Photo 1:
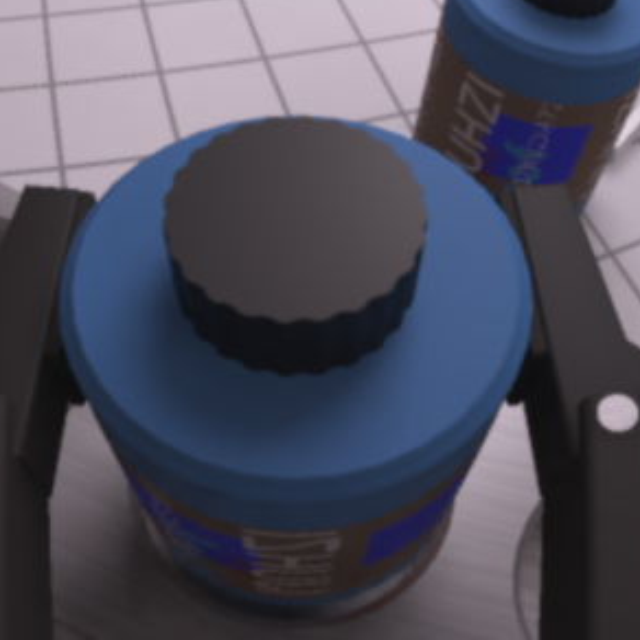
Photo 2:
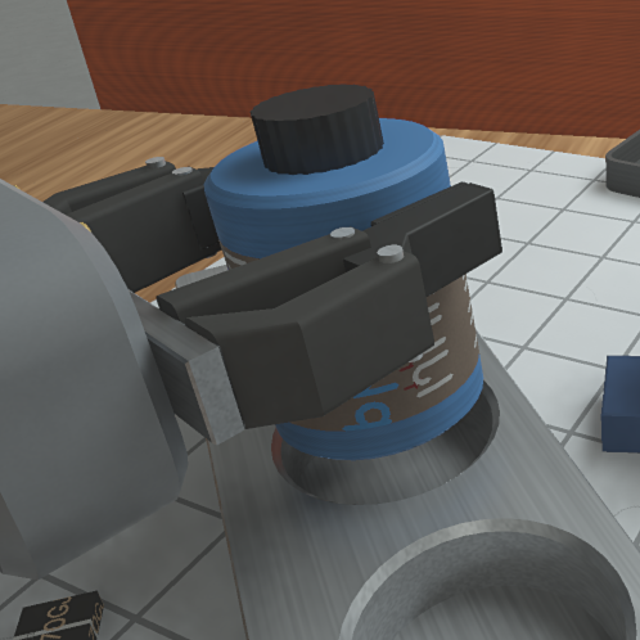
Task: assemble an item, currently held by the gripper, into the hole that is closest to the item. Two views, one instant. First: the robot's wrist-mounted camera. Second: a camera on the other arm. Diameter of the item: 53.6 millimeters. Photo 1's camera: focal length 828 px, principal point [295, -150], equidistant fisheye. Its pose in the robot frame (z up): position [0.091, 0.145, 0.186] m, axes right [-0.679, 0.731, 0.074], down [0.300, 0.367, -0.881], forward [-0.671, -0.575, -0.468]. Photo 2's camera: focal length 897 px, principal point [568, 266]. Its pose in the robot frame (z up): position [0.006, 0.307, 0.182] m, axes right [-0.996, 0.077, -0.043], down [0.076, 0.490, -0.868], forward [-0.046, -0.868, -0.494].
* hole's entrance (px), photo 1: [293, 480]
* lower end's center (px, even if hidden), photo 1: [296, 467]
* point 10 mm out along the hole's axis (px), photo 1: [297, 463]
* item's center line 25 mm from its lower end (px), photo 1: [296, 416]
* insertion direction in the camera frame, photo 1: [-0.07, 0.88, 0.47]
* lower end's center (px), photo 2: [382, 398]
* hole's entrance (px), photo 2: [387, 423]
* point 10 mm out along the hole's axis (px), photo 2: [381, 392]
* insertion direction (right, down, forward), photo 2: [0.04, 0.87, 0.49]
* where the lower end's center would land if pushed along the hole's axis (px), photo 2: [386, 423]
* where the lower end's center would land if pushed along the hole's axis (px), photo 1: [293, 481]

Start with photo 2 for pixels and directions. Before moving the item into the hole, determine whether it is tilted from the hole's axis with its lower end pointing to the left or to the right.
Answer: right

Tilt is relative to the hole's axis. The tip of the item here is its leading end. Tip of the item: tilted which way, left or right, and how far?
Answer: 2° to the right

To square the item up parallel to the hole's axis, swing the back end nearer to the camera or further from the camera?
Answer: nearer

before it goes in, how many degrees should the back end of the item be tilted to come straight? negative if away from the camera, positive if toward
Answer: +4°

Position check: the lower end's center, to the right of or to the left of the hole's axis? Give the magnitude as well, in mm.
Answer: left, 0.2 mm
